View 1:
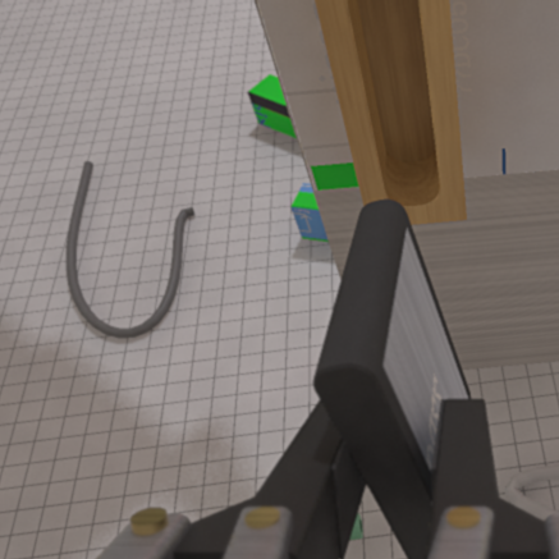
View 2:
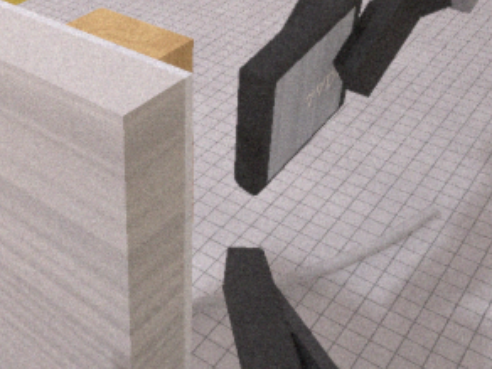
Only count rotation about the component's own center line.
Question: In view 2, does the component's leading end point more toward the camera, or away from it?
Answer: toward
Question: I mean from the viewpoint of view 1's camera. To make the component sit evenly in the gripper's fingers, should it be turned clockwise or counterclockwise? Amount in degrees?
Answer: 14 degrees clockwise
